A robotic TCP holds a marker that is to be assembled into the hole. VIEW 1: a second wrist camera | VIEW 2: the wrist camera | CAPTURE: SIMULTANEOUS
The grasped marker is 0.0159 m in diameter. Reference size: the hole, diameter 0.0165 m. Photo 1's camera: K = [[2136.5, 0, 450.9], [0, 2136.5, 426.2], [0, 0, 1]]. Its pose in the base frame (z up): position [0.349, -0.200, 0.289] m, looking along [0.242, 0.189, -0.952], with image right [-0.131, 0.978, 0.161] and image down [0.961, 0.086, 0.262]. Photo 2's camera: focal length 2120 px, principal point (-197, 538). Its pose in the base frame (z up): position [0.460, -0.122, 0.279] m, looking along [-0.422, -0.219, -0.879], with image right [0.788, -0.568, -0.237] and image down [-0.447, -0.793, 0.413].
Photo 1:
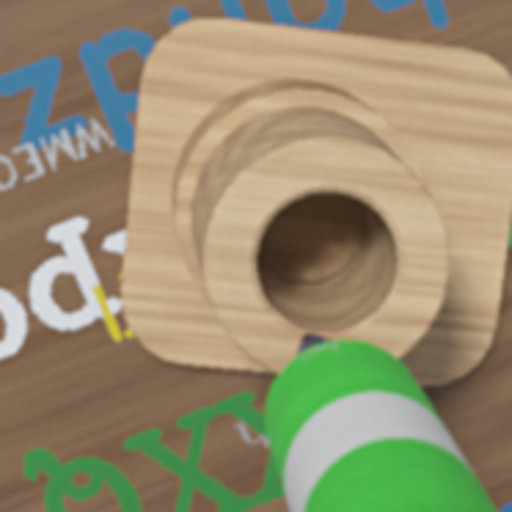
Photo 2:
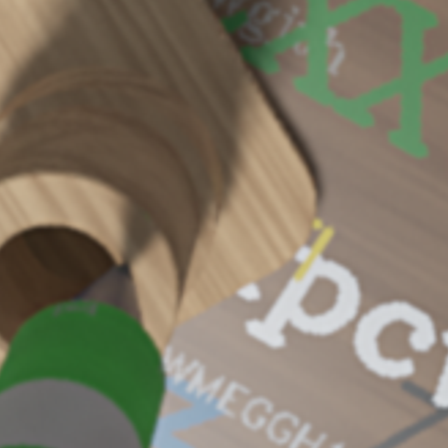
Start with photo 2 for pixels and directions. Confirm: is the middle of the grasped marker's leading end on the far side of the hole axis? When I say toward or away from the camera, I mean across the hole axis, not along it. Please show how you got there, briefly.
Photo 2: leading end at (123, 269), hole at (52, 295)
Photo 1: leading end at (308, 339), hole at (328, 263)
Let g be the gap along the axis, d the offset away from photo 2's camera, and s the offset to the right in photo 2
s ≈ 6.4 mm
In photo 2 it looks -5.8 mm out along the axis: 0.34 g + 0.94 d - 0.04 s = -5.8
In photo 1 it looks 6.5 mm out along the axis: 0.22 g - 0.98 d + 0.03 s = 6.5
Solving: g = 0.9 mm, d = -6.2 mm
=> no

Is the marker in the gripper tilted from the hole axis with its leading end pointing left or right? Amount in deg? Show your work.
Leading end at (123, 269)
30 mm back along its center line: (90, 360)
If it were straight, that would be at (92, 360)
The difference has a component of 1.5 px left
At about 10.13 px/mm, that's 1.5 / 10.13 = 0.1 mm
Its rear end leans asin(0.1 / 30) = 0° that way
=> 0°

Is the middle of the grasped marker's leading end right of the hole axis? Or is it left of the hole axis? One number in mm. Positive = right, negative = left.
6.4
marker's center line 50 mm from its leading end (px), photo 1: (362, 457)
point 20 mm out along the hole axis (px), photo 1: (348, 299)
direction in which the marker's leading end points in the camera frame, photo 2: [0.24, -0.41, 0.88]
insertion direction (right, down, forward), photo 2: [0.24, -0.41, 0.88]
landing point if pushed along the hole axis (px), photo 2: (124, 266)
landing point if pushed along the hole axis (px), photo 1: (307, 337)
